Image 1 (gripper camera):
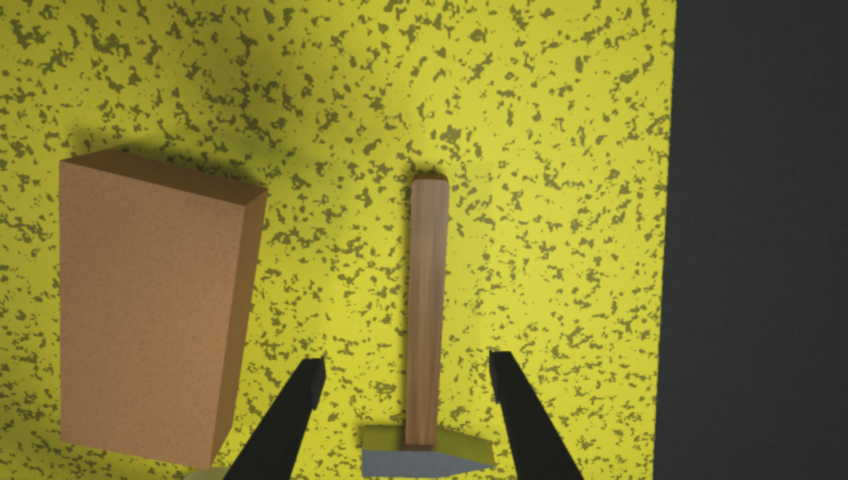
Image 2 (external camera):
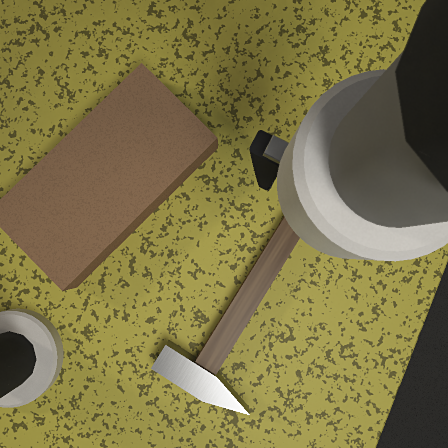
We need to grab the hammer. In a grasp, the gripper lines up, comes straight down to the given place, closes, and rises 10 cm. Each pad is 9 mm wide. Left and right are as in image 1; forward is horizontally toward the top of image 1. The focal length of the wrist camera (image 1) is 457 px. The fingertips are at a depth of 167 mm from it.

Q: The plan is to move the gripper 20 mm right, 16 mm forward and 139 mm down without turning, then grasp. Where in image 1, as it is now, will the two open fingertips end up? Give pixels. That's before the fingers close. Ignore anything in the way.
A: (398, 214) and (491, 210)

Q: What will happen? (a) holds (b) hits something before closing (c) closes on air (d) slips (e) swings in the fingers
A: e
